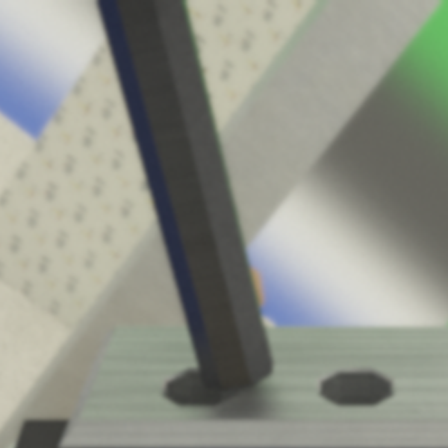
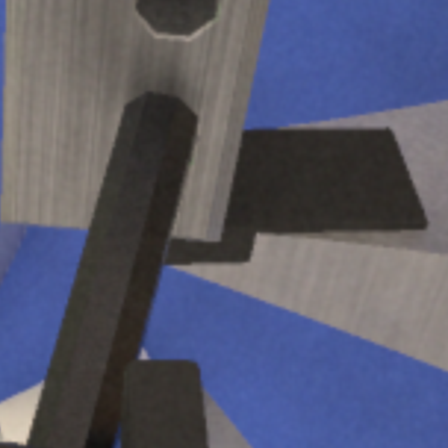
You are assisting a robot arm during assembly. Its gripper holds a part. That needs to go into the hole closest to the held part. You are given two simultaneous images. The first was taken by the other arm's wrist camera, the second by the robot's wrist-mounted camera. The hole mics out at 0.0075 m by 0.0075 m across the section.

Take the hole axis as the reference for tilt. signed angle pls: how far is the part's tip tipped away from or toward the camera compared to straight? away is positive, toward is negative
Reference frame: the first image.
-11°

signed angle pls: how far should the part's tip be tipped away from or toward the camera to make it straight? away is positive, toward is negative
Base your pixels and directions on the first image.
+11°

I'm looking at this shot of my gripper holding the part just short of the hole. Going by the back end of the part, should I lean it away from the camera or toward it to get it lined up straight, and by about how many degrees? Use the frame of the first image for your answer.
Toward the camera, 11°

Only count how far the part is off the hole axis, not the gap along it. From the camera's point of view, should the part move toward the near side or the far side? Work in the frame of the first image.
Toward the far side.

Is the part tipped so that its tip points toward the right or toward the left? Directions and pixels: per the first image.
Its tip points toward the right.

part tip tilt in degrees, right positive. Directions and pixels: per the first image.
10

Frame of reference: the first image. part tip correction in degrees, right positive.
-10

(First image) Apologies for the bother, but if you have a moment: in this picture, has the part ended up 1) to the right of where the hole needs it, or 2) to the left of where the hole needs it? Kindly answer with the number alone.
1
